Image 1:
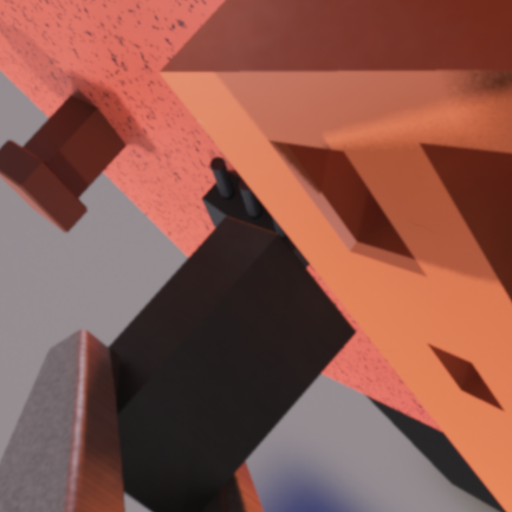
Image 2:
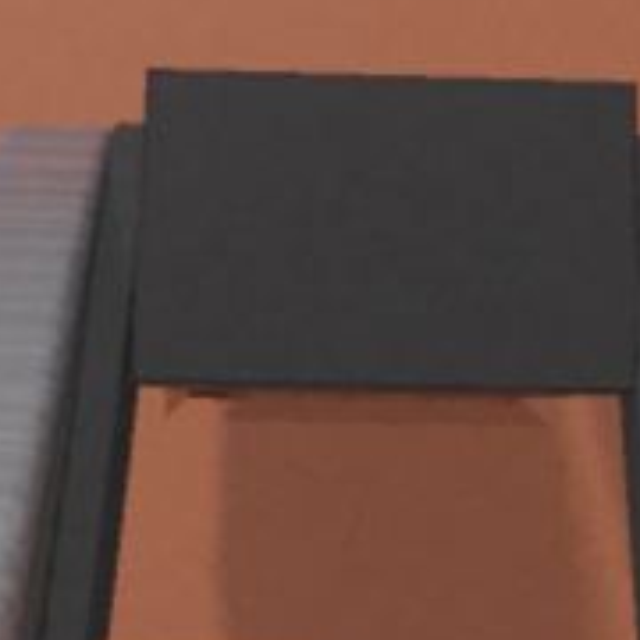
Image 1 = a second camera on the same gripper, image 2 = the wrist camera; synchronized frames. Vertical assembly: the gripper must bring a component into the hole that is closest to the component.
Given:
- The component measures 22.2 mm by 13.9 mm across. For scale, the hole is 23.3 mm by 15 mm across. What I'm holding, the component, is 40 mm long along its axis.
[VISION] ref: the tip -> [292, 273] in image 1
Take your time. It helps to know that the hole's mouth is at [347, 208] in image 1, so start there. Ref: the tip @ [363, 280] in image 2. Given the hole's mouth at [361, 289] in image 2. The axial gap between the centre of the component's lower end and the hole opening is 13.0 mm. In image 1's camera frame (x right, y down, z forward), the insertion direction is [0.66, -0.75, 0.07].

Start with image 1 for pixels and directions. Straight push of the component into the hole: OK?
Yes. It's lined up and straight, so slide it straight in.
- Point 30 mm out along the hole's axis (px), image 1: [216, 357]
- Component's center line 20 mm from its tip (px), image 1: [203, 373]
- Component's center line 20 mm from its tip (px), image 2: [374, 259]
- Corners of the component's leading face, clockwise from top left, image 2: [190, 164], [541, 173], [539, 398], [180, 390]
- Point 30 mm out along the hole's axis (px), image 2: [376, 261]
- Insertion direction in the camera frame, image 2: [-0.06, 0.22, 0.97]
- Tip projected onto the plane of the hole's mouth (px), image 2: [358, 291]
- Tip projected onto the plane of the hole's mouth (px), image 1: [348, 209]
